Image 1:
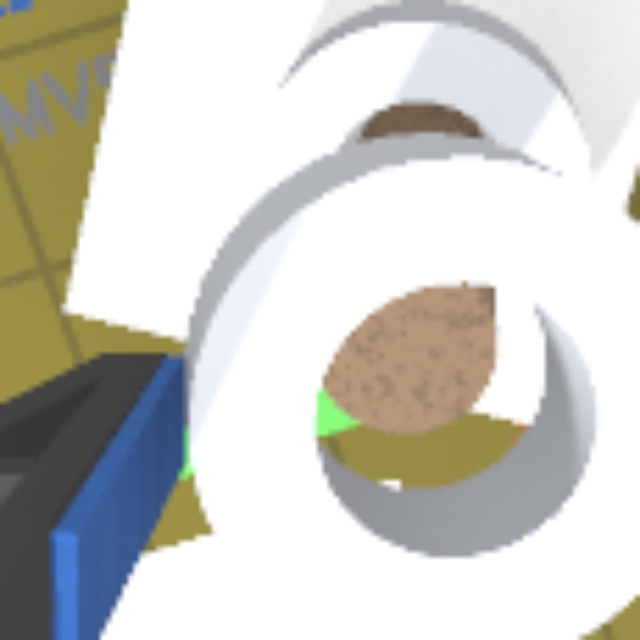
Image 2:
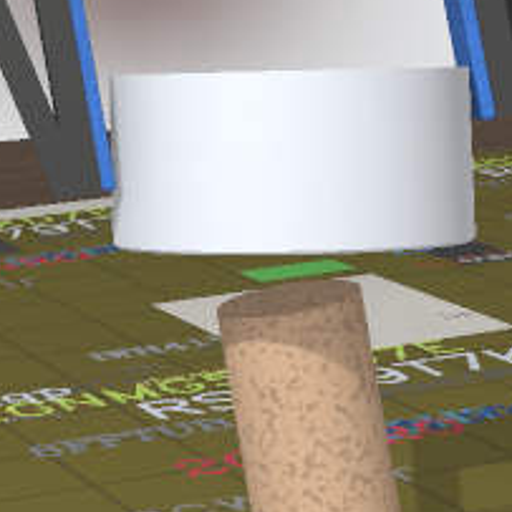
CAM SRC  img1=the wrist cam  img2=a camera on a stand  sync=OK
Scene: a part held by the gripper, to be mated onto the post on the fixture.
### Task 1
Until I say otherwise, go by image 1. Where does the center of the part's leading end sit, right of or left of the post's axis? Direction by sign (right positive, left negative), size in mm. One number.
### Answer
1
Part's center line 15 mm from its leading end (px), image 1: [454, 419]
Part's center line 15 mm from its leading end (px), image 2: [288, 80]
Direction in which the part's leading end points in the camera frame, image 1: [-0.09, -0.19, 0.98]
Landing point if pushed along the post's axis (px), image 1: [422, 346]

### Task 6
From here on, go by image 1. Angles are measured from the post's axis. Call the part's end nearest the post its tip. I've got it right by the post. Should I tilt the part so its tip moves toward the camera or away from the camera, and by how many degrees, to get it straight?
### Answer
Tip toward the camera, 6°

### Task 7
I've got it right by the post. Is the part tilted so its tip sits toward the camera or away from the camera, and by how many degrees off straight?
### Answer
Tip away from the camera, 6°
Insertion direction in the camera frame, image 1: [0.06, -0.28, 0.96]
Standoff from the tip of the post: 5 mm
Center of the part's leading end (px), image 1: [421, 367]
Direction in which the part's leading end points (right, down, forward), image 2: [0.02, 0.99, -0.10]
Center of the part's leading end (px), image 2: [293, 242]

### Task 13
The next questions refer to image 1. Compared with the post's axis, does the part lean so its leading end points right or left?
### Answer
Left
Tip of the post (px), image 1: [404, 346]
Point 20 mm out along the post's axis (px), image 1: [395, 441]
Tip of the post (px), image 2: [288, 298]
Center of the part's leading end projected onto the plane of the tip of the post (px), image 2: [302, 295]
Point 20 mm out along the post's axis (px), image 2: [251, 86]
